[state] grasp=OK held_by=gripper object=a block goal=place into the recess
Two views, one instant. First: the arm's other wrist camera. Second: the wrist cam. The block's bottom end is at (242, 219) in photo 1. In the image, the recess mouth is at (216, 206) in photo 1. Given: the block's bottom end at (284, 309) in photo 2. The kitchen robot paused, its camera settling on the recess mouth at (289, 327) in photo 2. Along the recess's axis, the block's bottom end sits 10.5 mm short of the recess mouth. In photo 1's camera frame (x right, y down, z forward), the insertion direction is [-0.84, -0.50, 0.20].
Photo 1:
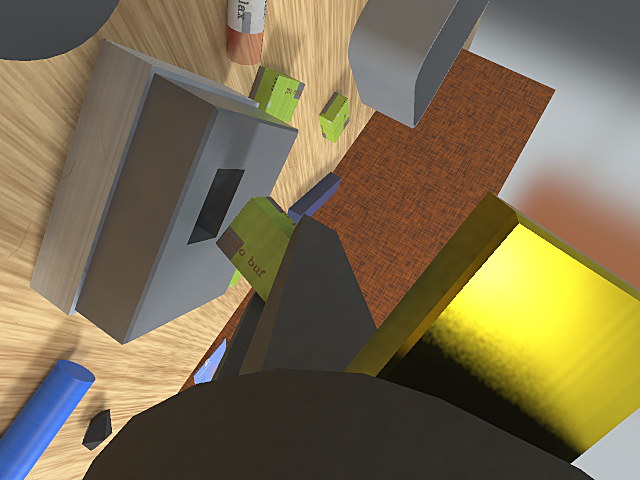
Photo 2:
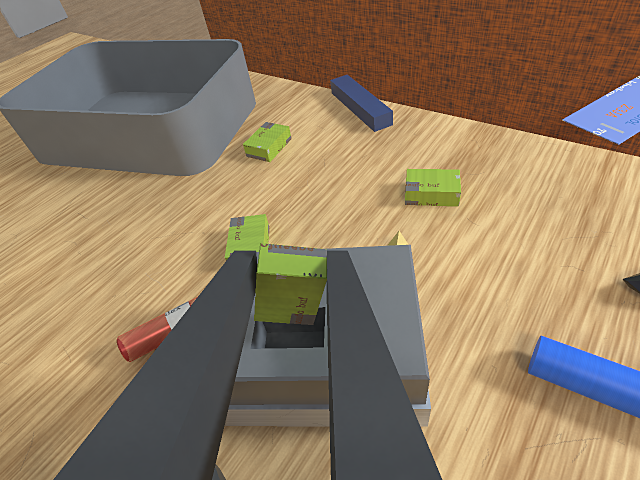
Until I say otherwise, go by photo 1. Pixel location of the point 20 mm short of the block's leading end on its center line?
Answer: (278, 259)
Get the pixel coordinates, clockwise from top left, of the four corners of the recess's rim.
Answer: (217, 168), (245, 169), (216, 237), (186, 245)
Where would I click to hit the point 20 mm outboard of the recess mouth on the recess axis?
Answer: (261, 233)
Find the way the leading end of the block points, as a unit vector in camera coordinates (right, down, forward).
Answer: [-0.66, -0.72, 0.20]
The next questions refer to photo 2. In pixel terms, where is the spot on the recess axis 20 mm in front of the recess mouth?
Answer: (279, 299)
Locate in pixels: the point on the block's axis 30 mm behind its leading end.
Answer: (291, 268)
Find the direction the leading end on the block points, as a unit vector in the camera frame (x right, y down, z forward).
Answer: [-0.15, 0.61, 0.78]
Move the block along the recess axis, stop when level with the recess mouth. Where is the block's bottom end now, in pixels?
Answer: (289, 323)
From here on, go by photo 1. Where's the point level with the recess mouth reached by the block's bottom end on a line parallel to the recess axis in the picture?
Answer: (220, 205)
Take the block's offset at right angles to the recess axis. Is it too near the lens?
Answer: No
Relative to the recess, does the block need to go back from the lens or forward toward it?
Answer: Forward toward the lens, 1.8 mm.
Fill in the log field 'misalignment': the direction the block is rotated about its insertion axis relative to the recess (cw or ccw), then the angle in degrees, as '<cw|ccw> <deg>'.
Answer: ccw 2
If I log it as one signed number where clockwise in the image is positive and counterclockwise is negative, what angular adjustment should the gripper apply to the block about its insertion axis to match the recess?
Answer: 2°
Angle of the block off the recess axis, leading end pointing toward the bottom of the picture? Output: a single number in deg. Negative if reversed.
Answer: -16
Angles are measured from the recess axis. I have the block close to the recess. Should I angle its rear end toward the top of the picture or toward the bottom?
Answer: Top
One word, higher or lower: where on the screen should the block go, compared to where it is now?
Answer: lower
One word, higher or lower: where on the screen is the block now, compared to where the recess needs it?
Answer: higher
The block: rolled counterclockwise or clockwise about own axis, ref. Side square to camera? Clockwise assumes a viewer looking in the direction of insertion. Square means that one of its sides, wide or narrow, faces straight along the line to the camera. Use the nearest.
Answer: Counterclockwise
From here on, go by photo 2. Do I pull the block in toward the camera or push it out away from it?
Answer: Pull it in toward the camera, 1.9 mm.
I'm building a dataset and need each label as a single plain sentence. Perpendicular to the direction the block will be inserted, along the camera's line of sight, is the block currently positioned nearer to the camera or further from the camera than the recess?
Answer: It is positioned further from the camera.
